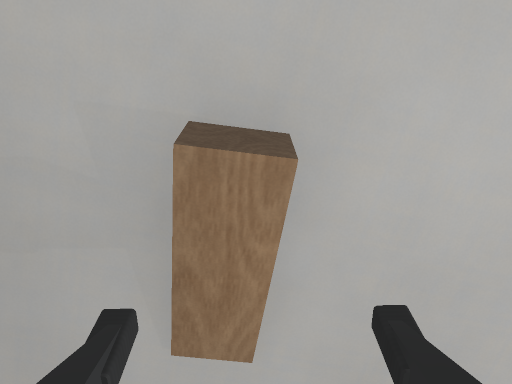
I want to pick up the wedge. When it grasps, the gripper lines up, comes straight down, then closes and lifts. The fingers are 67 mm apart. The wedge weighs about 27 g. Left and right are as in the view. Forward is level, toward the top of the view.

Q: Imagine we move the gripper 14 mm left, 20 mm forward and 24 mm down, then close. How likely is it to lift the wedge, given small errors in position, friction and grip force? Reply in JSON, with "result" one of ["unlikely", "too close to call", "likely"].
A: {"result": "likely"}

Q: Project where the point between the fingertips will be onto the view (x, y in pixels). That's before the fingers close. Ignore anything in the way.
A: (210, 218)

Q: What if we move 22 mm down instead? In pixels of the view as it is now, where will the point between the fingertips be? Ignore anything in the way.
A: (254, 274)

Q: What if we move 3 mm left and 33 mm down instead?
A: (247, 258)

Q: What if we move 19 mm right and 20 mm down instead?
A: (311, 277)
